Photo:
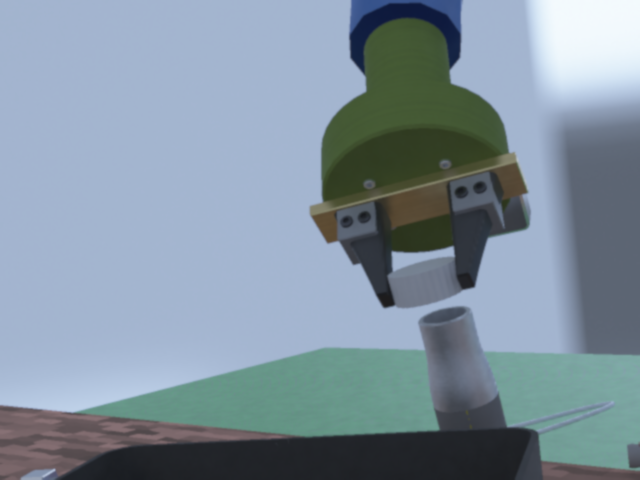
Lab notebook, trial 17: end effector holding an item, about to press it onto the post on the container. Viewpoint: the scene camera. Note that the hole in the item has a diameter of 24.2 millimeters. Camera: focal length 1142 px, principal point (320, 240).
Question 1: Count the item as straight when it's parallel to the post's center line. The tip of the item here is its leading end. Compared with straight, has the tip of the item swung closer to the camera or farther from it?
closer
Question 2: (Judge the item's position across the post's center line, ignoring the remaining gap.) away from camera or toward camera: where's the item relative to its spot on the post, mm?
toward camera, 4 mm
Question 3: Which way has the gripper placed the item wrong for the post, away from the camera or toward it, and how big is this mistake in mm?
Toward the camera, 4 mm.
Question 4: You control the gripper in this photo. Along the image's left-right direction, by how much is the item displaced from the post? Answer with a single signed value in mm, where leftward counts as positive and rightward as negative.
+4 mm
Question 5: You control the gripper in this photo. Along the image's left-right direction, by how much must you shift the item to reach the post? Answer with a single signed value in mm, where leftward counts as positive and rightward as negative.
-4 mm
